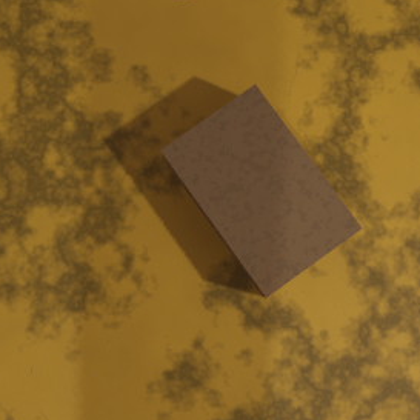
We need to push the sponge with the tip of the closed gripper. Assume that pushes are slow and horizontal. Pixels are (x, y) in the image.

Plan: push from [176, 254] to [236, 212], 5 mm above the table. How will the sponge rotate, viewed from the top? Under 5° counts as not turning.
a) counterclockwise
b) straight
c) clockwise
b
